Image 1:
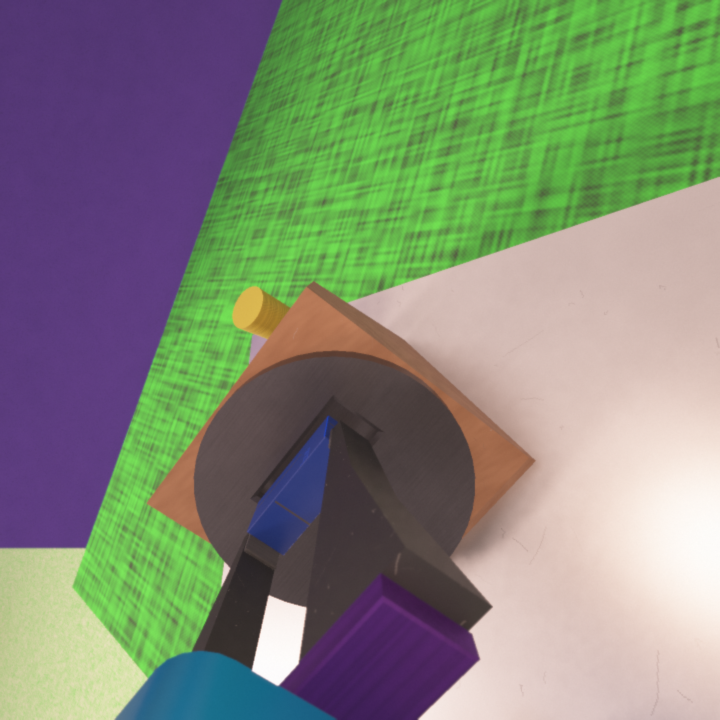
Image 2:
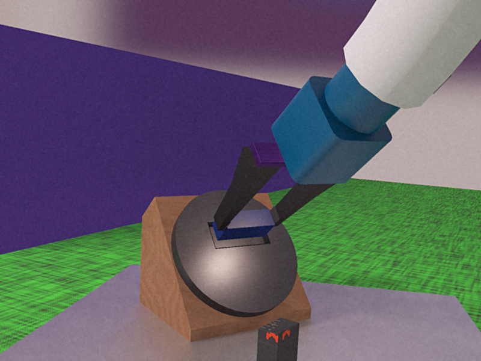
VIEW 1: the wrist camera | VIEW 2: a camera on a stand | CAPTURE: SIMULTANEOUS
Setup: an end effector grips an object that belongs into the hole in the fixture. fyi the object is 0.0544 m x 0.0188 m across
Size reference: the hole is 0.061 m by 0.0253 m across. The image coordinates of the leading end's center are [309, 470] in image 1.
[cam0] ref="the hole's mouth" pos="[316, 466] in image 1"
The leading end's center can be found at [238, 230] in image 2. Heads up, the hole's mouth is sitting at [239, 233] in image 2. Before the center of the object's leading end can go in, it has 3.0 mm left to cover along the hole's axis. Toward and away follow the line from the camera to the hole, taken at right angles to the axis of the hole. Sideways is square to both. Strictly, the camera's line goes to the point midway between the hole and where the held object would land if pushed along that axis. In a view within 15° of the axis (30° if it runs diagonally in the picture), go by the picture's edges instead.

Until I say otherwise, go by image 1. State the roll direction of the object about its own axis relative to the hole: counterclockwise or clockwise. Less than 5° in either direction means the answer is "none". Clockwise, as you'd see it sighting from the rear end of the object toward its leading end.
none
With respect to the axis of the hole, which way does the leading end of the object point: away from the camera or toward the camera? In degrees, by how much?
0°
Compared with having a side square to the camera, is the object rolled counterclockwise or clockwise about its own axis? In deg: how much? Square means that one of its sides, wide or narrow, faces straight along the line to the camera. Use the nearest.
Clockwise, 25°
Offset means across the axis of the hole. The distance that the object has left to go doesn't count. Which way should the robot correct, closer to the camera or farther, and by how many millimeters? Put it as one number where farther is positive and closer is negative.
-1.4 mm
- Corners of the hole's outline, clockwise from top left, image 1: [334, 400], [378, 433], [299, 526], [256, 498]
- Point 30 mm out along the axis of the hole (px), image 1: [310, 500]
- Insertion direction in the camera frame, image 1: [-0.01, -0.25, 0.97]
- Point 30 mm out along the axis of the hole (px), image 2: [253, 218]
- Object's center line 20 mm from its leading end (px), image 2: [247, 220]
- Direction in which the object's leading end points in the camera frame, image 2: [-0.44, 0.55, 0.71]
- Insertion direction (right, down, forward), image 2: [-0.45, 0.54, 0.71]
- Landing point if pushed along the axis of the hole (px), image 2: [237, 231]
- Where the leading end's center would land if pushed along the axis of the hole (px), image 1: [309, 467]
